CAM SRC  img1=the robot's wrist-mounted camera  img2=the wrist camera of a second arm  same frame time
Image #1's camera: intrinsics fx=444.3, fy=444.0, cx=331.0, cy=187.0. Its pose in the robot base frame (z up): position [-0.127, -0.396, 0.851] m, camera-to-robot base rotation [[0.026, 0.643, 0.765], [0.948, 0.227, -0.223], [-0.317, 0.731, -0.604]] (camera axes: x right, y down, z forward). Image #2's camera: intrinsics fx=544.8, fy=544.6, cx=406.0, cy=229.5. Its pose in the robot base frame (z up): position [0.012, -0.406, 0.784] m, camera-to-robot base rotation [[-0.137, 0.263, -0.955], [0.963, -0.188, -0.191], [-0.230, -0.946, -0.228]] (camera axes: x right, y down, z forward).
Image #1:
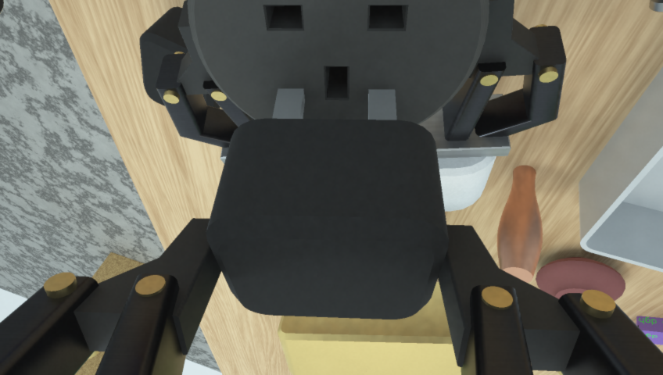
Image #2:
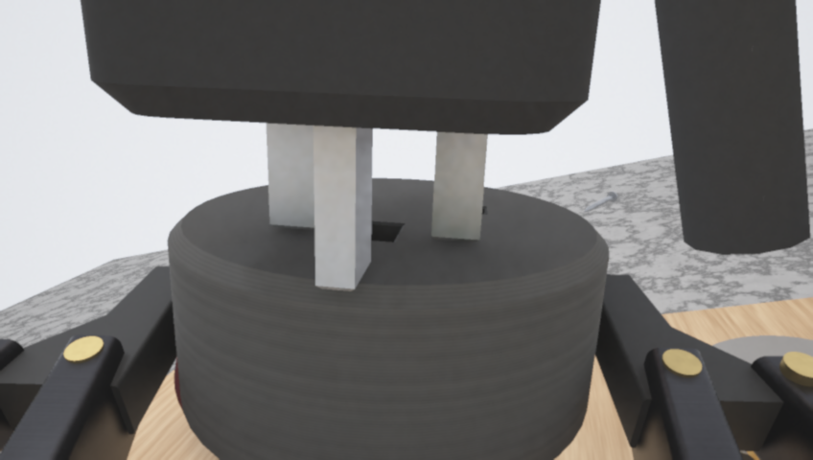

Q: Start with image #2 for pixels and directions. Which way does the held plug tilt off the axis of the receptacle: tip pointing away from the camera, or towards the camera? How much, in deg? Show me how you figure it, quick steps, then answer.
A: If it were straight, the held plug would be seen about 72° from end-on
It's seen about 70° from end-on
Its rear end leans 72 - 70 = 2° towards the camera, so its tip points away from the camera
Final answer: 2° away
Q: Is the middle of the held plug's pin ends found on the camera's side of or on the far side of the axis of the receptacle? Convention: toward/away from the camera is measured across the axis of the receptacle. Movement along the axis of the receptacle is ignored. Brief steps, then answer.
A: Image #2: tip at (360, 254), receptacle at (388, 217)
Image #1: tip at (337, 122), receptacle at (336, 56)
Let g be the gap along the axis, d the offset away from image #2's camera, and s the offset to the right in image #2
s ≈ -3.7 mm
In image #2 it looks -4.4 mm out along the axis: 0.97 g + 0.25 d + 0.01 s = -4.4
In image #1 it looks 16.5 mm out along the axis: 0.55 g - 0.8 d - 0.22 s = 16.5
Solving: g = 0.5 mm, d = -19.3 mm
Final answer: camera's side
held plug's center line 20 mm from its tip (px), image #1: (333, 181)
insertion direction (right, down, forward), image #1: [0.05, -0.77, 0.64]
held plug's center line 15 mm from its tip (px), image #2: (361, 127)
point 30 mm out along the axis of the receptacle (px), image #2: (394, 9)
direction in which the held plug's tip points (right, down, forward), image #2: [-0.03, 0.96, 0.29]
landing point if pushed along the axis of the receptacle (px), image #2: (360, 257)
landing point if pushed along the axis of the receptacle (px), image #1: (337, 121)
